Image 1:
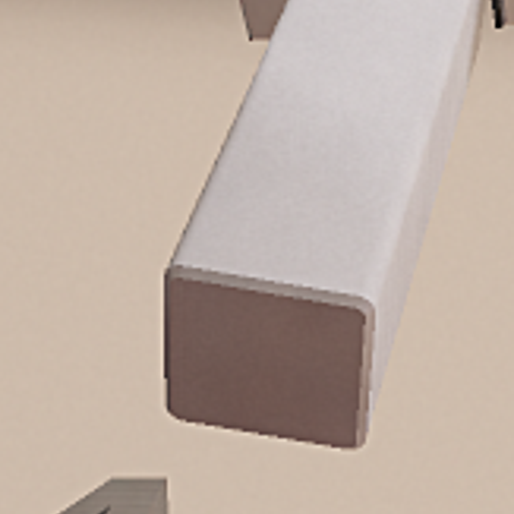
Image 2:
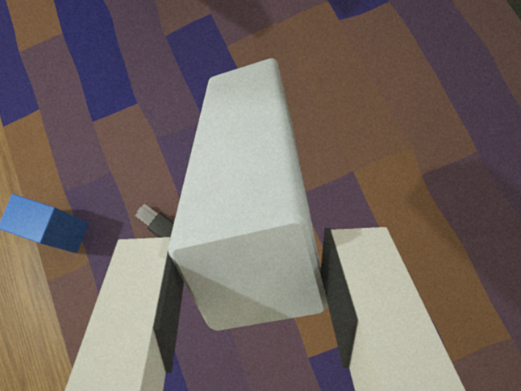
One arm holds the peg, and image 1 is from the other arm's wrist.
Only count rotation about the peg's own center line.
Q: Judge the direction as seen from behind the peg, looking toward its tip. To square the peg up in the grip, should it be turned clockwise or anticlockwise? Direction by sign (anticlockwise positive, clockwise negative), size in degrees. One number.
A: -14
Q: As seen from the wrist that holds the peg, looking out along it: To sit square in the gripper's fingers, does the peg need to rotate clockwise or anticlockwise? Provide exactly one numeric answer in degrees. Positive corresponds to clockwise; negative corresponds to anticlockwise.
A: 14
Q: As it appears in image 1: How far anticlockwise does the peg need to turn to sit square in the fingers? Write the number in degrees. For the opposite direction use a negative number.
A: 14
